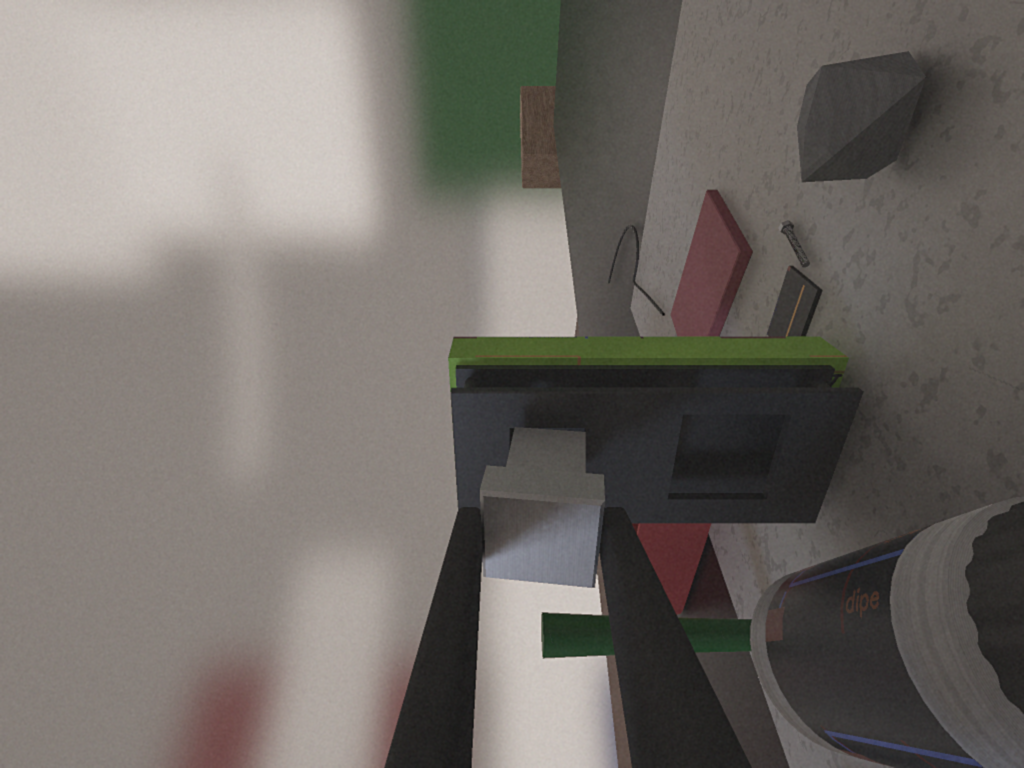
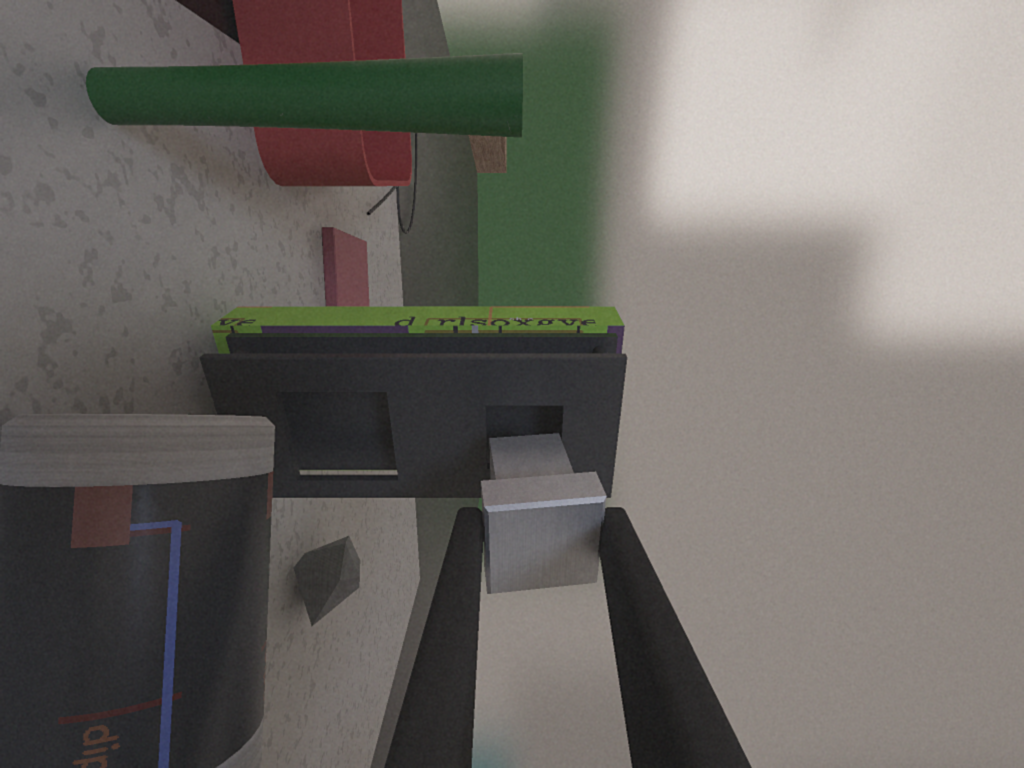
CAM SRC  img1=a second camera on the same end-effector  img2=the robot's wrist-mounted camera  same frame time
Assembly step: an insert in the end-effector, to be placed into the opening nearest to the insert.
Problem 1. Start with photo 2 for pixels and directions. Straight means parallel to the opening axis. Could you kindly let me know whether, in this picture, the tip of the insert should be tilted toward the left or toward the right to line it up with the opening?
The tip should be tilted toward the right.
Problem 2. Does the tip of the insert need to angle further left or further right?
Further right
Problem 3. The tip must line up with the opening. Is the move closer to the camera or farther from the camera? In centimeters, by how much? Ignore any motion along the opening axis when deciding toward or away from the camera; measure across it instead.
closer, 0.53 cm
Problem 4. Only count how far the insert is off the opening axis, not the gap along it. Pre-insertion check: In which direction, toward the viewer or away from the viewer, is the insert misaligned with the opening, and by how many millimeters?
Away from the viewer, 5.3 mm
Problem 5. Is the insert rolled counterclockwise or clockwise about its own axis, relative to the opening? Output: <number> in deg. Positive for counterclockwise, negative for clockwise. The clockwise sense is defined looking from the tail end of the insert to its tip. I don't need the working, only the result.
0
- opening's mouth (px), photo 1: (546, 458)
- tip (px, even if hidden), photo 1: (548, 457)
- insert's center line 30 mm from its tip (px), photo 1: (541, 524)
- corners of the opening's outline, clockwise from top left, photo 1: (509, 427), (586, 427), (581, 488), (509, 488)
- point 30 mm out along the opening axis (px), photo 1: (553, 522)
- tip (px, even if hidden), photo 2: (523, 463)
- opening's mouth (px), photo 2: (524, 438)
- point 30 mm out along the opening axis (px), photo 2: (526, 500)
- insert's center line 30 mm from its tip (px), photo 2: (540, 530)
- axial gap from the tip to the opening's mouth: 0.64 cm
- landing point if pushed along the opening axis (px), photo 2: (523, 451)
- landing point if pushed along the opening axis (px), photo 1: (547, 445)
